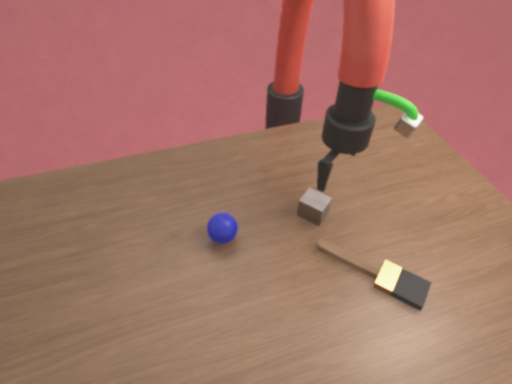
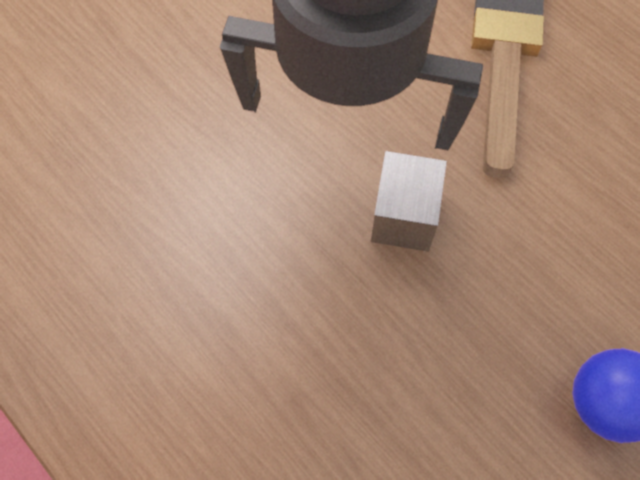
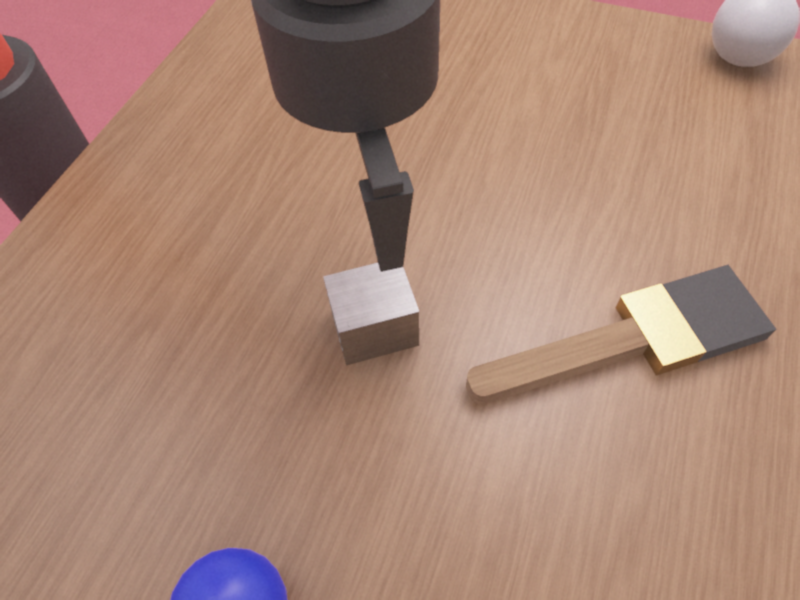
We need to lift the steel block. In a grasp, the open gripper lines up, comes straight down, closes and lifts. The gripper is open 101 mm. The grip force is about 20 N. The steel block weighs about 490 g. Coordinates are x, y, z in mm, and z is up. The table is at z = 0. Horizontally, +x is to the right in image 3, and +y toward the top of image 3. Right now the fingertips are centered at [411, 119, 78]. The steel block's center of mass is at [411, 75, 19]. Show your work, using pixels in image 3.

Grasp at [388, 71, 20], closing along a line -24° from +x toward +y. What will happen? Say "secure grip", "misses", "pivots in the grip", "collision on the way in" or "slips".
Open fingertips: [254, 288] and [413, 349]
Their height above the table: 20 mm
Way in: clear.
The fingers overlap it by 18 mm from their tips.
They meet a corner or a slope.
That's too steep for friction to hold.
Answer: slips
